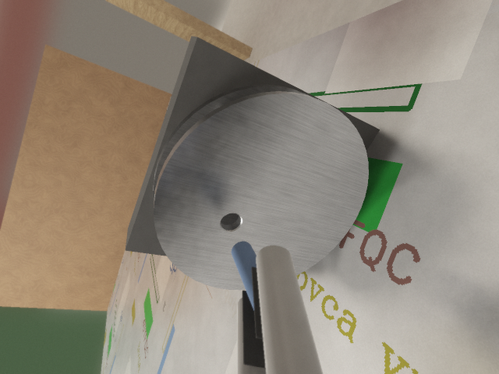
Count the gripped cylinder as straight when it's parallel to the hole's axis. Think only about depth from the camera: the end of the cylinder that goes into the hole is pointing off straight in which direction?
Away from the camera
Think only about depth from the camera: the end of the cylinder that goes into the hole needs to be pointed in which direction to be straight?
Toward the camera
